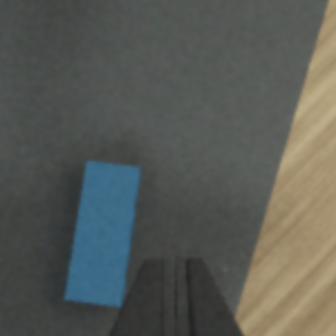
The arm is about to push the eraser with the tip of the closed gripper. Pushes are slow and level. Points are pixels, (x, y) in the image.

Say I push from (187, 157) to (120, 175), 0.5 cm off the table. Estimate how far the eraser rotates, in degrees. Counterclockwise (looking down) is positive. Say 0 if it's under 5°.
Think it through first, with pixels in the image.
In the image, it goes mostly left.
The center of mass is at (104, 232).
The push's line passes above the center of mass.
Pushing left, above the center of mass, turns it counterclockwise.
Answer: 24
